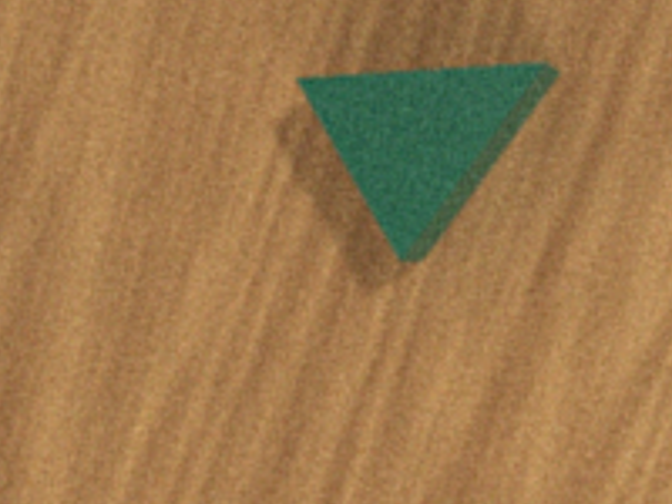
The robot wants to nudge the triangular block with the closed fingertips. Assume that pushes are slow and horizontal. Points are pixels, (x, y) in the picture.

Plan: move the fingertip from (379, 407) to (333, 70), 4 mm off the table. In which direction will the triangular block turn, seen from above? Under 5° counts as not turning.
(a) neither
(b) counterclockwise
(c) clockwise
c

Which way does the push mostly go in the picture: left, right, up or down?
up
